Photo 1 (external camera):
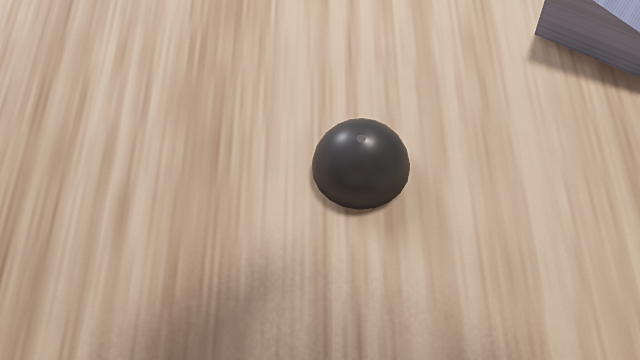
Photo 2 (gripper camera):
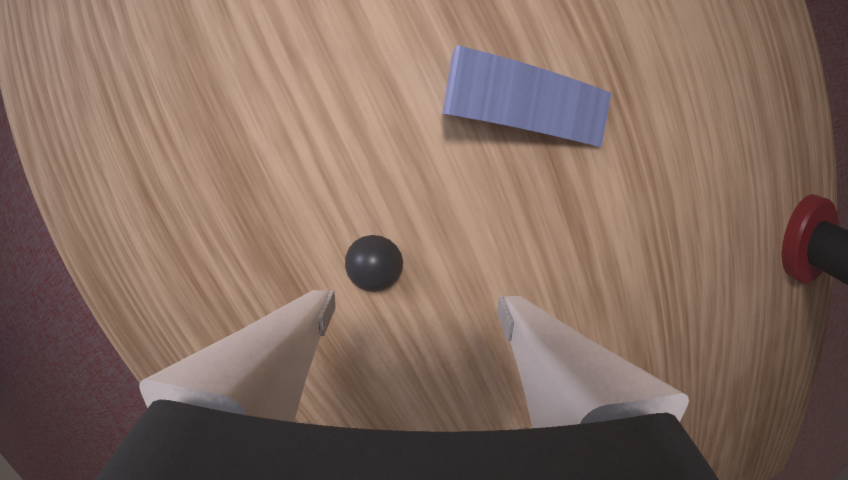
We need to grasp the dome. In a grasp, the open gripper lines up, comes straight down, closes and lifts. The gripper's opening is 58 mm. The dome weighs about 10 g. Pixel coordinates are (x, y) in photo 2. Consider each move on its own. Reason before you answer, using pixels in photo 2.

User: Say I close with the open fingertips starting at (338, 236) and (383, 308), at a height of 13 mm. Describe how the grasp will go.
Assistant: Way in: clear.
The fingers overlap it by 7 mm from their tips.
They meet a corner or a slope.
That's too steep for friction to hold.
Answer: It slips out of the fingers as they lift.

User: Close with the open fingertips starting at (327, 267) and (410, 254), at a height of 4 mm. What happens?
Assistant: Way in: clear.
The fingers overlap it by 16 mm from their tips.
Width at the pads: 38 mm
Once gripped, the pads press on it about 15° from head-on.
Weight: about 10 g
Center of mass: (372, 267), 3 mm horizontally from the middle of where it's gripped
The pads can hold that.
Answer: It's held firmly, and lifts cleanly.
